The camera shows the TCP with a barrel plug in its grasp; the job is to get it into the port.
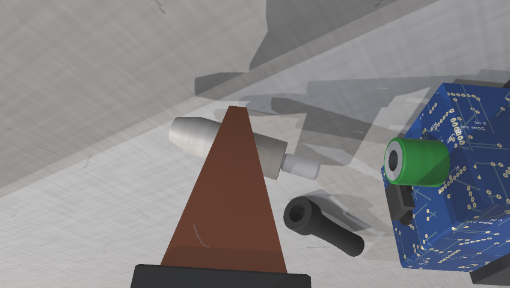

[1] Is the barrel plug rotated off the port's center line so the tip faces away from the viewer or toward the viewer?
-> toward
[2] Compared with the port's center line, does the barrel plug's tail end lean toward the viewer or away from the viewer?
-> away
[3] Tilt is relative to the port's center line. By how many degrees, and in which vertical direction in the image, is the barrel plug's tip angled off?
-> 12° down
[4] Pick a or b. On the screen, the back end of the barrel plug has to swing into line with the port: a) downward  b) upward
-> a
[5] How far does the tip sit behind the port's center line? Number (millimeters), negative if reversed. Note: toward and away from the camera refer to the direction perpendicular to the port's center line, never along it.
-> 8.3
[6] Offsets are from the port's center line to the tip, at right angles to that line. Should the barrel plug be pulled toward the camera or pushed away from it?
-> pulled
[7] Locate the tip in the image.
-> (318, 172)
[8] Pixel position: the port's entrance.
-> (393, 160)
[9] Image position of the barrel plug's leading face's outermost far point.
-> (318, 172)
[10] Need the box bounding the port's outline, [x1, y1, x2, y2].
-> [388, 150, 398, 171]
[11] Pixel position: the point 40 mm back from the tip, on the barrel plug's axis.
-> (190, 133)
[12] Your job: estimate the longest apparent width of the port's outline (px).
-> 21 px
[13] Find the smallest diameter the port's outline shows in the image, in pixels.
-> 9 px
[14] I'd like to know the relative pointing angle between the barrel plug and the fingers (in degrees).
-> 105°
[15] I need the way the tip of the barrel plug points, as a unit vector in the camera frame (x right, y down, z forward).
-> [0.95, 0.28, -0.11]
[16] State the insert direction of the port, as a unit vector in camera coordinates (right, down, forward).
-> [1.00, 0.08, 0.06]
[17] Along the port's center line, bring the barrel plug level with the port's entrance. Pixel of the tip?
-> (379, 176)
